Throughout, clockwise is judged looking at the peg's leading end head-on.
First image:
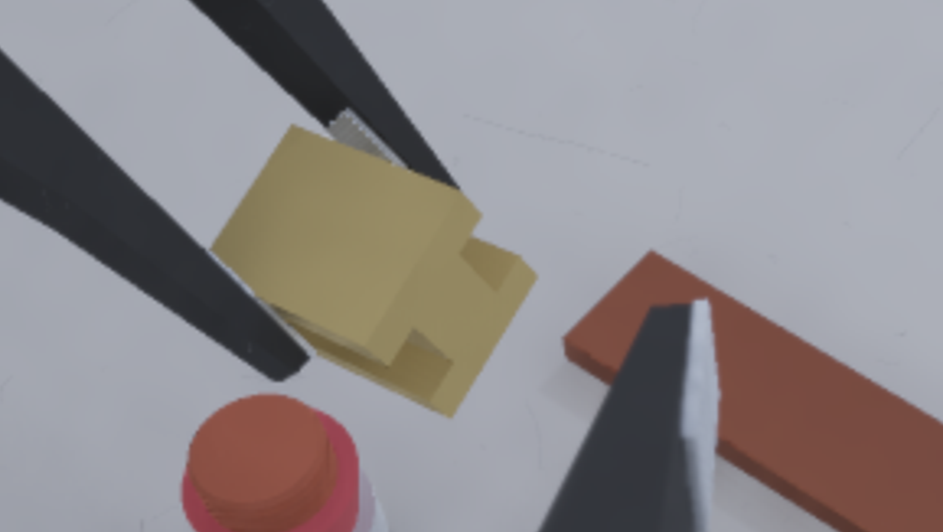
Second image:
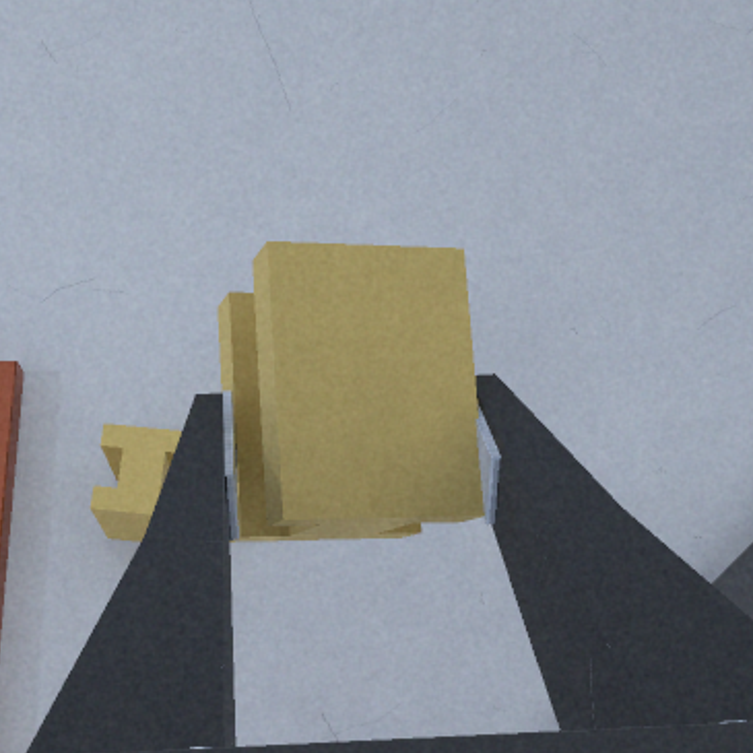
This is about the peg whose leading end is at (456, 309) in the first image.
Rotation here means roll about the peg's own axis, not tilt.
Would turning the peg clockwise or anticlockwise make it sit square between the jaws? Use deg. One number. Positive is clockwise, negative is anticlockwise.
16
